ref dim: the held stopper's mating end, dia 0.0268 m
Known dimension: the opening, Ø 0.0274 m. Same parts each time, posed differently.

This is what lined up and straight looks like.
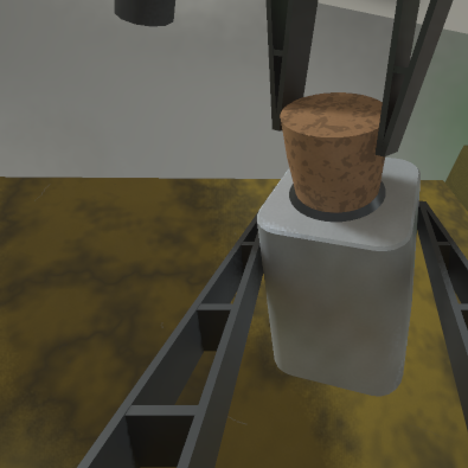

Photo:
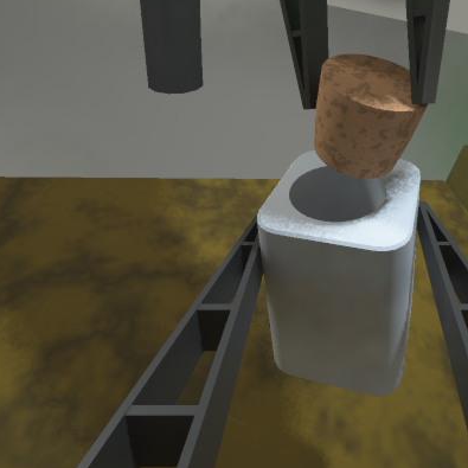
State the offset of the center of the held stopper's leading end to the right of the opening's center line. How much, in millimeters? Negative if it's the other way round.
+5

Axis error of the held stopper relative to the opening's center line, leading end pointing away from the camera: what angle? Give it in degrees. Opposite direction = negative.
+8

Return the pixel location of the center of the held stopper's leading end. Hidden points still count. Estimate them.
(355, 149)

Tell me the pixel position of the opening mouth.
(337, 190)

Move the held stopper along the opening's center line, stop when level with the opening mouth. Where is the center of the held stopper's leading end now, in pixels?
(355, 182)

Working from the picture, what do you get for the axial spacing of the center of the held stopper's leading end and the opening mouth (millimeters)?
11

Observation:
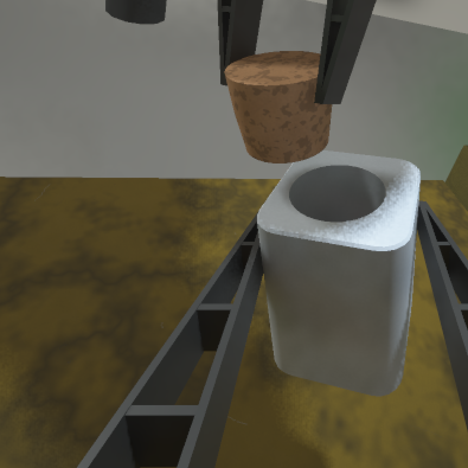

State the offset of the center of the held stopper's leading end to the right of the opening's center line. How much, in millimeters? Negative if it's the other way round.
-13

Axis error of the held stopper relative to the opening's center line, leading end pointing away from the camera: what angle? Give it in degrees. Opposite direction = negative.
+1

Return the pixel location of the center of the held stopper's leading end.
(287, 141)

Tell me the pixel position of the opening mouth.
(337, 190)

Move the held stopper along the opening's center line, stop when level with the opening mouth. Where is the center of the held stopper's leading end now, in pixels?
(290, 177)

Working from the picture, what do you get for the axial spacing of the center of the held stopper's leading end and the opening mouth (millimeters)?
12

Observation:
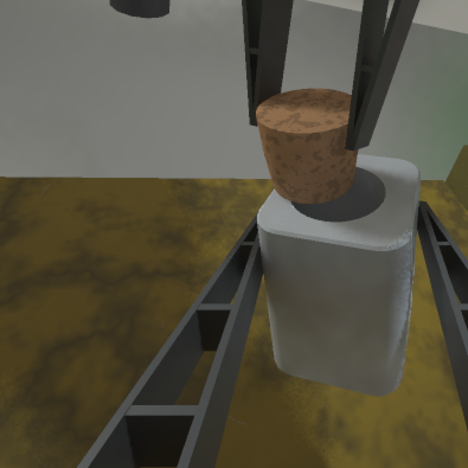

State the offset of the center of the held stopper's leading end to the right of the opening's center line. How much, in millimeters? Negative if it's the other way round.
-7

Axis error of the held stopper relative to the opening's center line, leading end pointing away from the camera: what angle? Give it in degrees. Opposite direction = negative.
+2

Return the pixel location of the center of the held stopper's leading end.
(313, 178)

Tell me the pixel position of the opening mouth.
(337, 190)

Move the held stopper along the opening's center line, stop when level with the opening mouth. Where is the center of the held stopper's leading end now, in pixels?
(313, 180)

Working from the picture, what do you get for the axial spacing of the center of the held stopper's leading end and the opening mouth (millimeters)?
1

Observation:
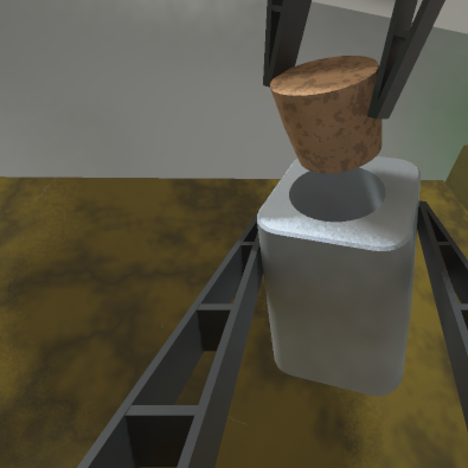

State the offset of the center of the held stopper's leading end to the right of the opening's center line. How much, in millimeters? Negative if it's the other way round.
+1

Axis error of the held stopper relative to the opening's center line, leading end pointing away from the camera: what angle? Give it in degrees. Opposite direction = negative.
0

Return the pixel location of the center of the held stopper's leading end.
(340, 149)

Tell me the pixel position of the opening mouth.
(337, 190)

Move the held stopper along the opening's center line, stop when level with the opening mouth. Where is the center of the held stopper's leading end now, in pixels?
(340, 183)

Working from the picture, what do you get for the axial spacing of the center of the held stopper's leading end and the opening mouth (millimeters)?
11

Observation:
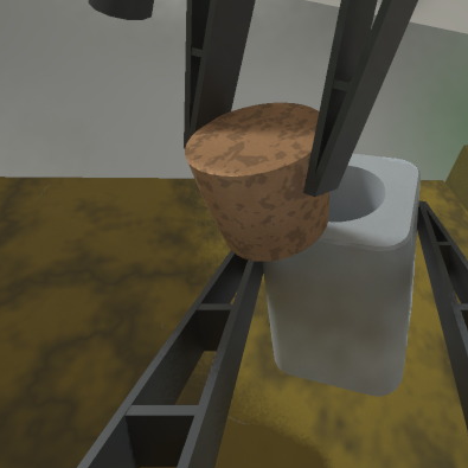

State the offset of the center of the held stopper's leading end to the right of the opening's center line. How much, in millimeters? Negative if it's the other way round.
-16

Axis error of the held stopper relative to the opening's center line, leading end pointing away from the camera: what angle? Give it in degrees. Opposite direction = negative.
+3

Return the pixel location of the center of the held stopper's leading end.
(277, 220)

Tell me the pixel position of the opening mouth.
(337, 190)

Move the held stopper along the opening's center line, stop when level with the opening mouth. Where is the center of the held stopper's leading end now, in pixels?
(279, 245)

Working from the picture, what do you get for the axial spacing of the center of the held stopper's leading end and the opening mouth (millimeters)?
7

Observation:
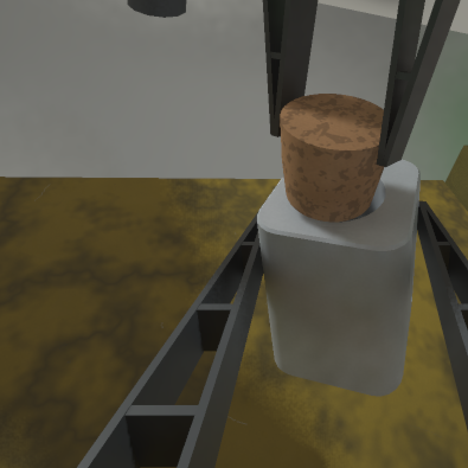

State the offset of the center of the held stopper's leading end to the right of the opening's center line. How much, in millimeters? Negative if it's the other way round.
-2

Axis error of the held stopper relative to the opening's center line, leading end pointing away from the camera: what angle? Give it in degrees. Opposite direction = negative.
+4

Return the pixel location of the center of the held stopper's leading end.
(329, 191)

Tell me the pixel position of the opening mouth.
(337, 190)

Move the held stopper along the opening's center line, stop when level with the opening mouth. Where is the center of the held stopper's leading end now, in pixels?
(329, 197)

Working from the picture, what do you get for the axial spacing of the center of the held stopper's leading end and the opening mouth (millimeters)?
2

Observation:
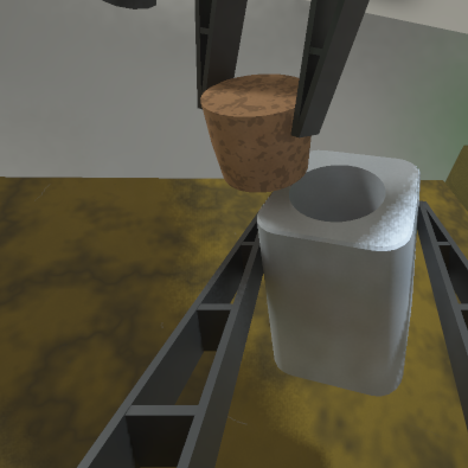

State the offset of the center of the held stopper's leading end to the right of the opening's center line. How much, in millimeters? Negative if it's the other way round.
-20

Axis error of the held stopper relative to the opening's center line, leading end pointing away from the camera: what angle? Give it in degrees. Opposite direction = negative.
+1

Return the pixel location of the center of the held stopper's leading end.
(266, 167)

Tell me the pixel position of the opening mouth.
(337, 190)

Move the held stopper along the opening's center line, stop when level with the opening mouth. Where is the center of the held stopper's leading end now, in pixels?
(268, 186)

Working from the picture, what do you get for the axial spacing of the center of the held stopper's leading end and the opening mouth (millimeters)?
7
